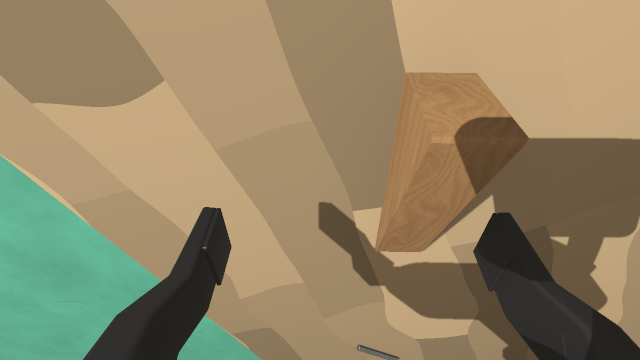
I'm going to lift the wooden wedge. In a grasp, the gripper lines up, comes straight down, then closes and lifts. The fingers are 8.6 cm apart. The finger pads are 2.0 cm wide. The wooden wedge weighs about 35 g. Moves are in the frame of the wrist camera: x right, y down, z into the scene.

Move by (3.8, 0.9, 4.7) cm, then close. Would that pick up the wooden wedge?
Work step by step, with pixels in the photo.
Open fingertips: (332, 232) and (512, 236)
Their height above the table: 1.4 cm
Way in: clear.
The fingers overlap it by 0.4 cm from their tips.
Width at the pads: 2.5 cm
Once gripped, the pads press on it about 10° from head-on.
Weight: about 35 g
Center of mass: (428, 175), 3.3 cm horizontally from the middle of where it's gripped
The pads can hold that.
Answer: Yes

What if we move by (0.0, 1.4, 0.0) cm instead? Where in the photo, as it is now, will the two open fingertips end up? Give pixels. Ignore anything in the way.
(226, 268) and (481, 273)
